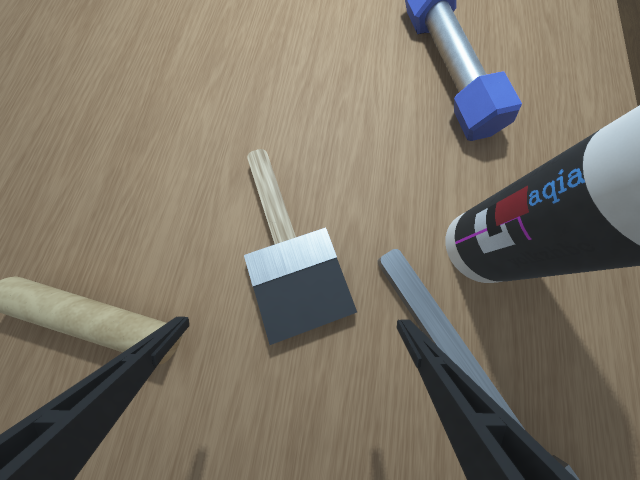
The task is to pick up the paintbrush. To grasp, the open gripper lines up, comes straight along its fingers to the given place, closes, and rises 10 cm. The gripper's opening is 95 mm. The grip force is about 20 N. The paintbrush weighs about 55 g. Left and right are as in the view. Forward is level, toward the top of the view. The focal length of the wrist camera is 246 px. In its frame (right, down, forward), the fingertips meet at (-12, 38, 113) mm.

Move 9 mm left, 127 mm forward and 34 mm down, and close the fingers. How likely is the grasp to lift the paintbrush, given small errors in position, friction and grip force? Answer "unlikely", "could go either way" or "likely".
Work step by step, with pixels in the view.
Open fingertips: (224, 132) and (356, 135)
Their height above the table: 53 mm
Way in: clear.
Between the pads: nothing. They close 77 mm to the side of it.
Answer: unlikely
